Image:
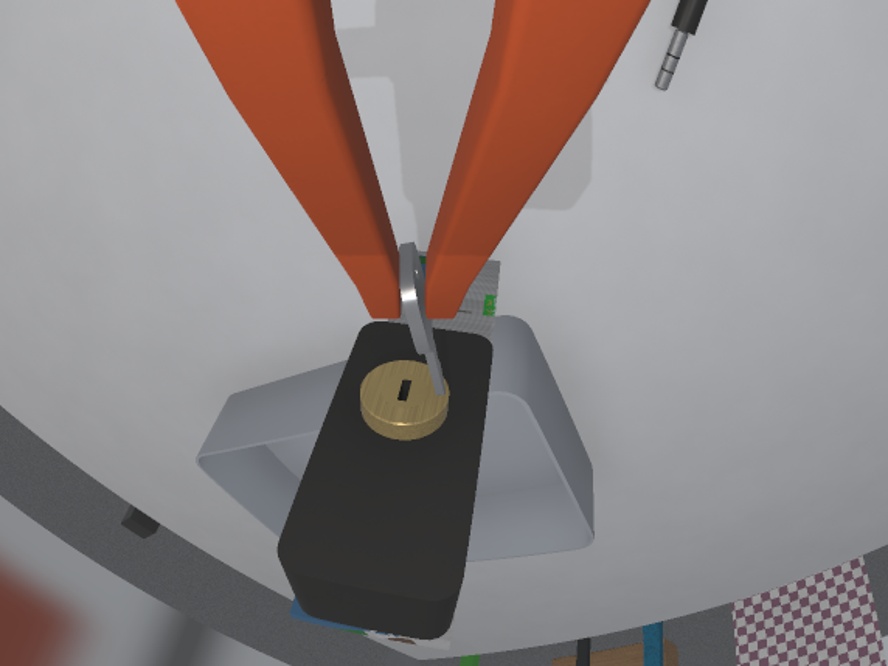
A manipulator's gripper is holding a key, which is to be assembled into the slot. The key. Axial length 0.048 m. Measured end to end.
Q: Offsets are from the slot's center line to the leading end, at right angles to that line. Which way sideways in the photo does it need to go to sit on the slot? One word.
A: left
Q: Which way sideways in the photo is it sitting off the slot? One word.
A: right
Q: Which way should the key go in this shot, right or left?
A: It should go left.
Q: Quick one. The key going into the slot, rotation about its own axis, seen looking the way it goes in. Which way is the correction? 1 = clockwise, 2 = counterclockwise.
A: 1
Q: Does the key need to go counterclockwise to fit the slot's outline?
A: No
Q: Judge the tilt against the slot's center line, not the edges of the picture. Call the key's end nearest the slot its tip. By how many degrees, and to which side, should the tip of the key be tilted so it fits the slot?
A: 13.9° to the left
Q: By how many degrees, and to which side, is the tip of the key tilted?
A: 13.9° to the right
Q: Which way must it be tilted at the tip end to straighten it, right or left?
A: left
